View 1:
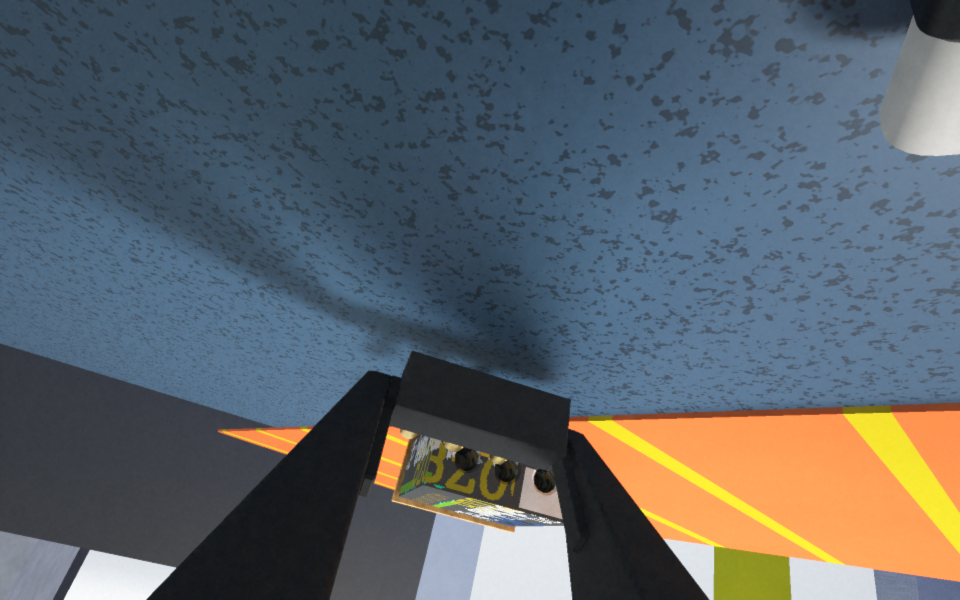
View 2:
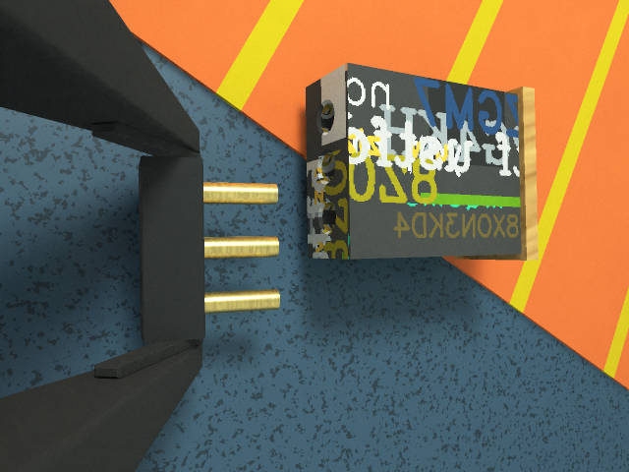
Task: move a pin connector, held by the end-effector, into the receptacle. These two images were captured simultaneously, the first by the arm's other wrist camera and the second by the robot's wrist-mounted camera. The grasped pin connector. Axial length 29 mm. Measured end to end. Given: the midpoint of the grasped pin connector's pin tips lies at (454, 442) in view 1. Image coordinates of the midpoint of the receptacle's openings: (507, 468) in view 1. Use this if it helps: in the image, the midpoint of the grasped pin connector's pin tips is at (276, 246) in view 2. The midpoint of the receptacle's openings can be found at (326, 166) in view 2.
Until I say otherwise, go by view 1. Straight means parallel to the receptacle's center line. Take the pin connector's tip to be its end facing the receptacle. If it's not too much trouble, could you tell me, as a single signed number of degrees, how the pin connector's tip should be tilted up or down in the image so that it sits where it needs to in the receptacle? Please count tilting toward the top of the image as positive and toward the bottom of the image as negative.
+6.4°
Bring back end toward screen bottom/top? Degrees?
Toward screen bottom, 6.4°
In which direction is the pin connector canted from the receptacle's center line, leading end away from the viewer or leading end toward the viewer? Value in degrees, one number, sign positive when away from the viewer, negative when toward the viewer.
-4.9
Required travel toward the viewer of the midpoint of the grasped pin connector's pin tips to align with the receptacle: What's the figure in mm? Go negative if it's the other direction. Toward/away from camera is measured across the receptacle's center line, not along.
-14.8
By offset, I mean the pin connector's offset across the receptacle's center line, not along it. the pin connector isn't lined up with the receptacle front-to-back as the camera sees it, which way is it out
forward, toward the camera
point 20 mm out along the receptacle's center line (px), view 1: (531, 460)
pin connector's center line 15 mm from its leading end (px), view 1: (469, 424)
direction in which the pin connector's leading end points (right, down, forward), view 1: [-0.29, 0.51, 0.81]
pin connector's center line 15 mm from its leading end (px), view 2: (210, 247)
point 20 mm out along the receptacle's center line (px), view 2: (248, 161)
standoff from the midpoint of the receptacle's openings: 13.4 mm
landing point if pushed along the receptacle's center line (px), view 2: (326, 245)
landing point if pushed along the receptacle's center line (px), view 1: (443, 449)
